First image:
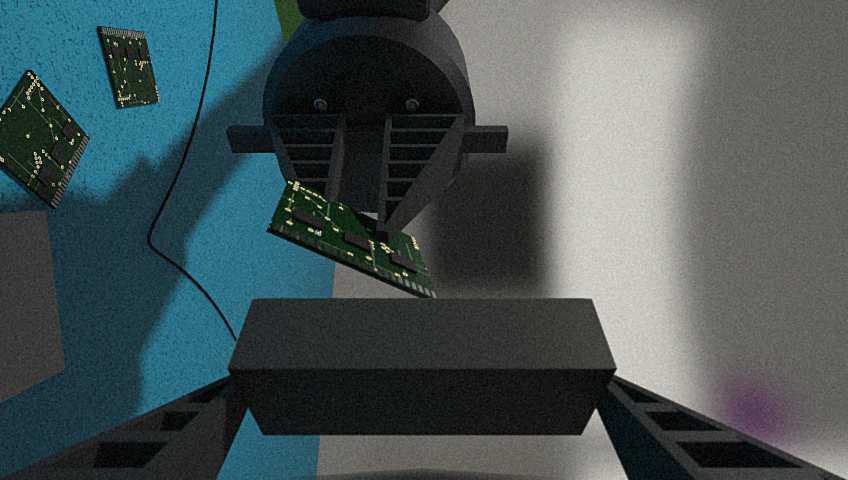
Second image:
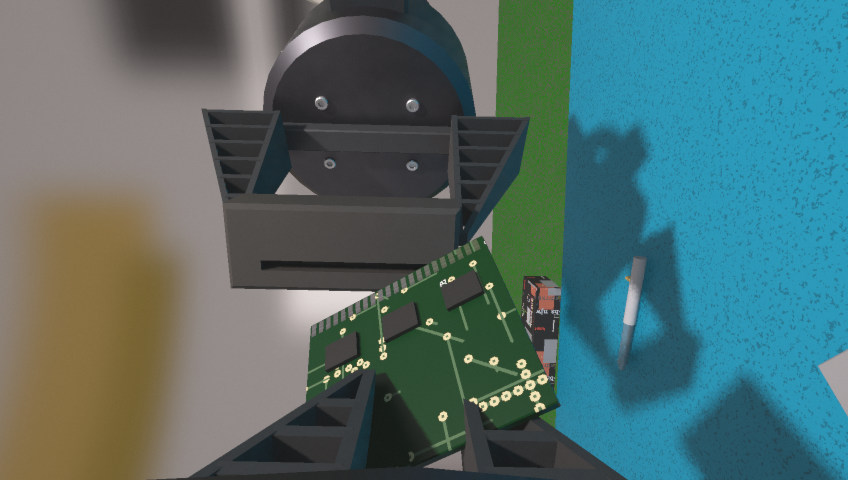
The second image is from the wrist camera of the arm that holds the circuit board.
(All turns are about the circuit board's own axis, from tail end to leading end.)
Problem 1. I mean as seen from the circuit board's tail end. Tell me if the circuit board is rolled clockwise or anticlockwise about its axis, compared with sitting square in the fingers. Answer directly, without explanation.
Anticlockwise
